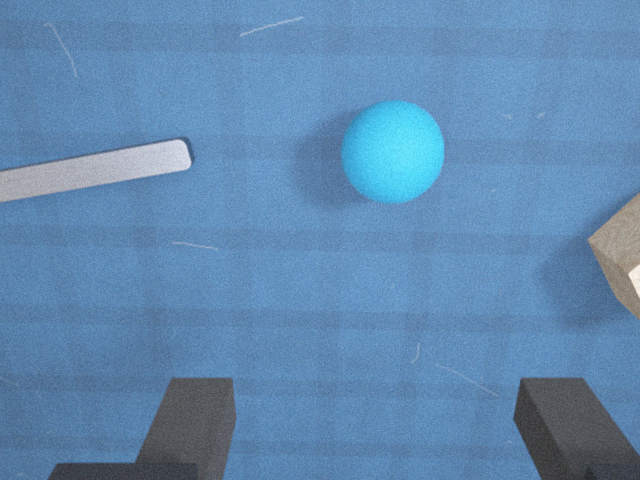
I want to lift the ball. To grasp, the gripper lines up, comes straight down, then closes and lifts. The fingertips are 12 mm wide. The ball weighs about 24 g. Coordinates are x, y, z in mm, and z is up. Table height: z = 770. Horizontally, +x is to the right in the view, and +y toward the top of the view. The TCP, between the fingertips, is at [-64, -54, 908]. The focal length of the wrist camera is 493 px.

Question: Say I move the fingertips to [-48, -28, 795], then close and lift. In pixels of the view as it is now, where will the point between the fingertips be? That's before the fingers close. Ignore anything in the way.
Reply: [392, 156]

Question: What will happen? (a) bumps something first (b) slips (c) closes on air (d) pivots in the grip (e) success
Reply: e

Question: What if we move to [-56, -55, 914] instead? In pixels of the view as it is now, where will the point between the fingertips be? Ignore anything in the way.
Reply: [414, 424]

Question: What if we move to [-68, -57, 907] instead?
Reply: [358, 405]

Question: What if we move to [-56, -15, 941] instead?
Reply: [475, 341]

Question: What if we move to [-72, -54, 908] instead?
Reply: [339, 395]

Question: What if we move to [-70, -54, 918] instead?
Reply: [349, 430]

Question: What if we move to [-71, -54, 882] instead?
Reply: [342, 329]
